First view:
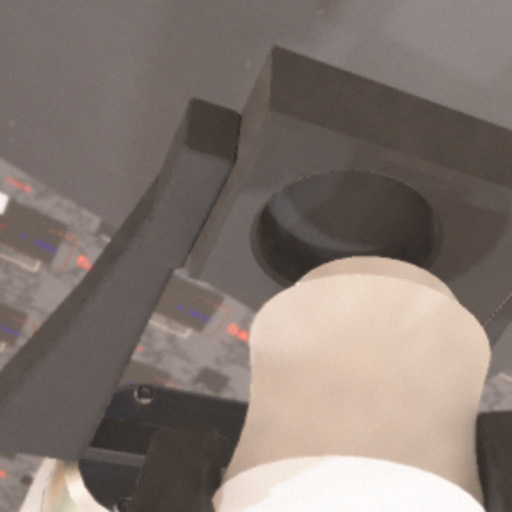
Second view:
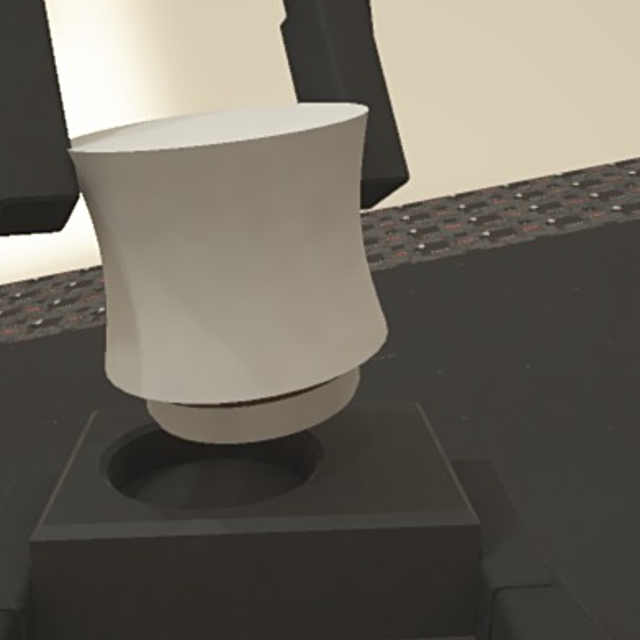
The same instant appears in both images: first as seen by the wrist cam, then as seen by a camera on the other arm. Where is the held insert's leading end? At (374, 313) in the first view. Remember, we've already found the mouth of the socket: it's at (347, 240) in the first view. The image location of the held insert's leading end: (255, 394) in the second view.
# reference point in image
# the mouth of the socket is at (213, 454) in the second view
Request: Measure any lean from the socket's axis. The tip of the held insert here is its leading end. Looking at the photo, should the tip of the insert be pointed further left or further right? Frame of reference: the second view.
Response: It should be pointed further left.
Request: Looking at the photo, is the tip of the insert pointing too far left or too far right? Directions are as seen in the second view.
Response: It's pointing too far right.
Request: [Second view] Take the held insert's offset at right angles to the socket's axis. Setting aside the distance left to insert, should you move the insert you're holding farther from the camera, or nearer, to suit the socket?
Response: Farther
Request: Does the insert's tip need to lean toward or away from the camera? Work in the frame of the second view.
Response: It needs to lean toward the camera.
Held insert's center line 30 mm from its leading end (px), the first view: (356, 478)
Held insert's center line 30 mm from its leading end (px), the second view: (224, 181)
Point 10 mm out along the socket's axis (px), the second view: (211, 390)
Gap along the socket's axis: 10.8 mm
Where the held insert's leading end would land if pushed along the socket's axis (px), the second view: (256, 464)
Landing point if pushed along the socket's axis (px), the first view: (372, 264)
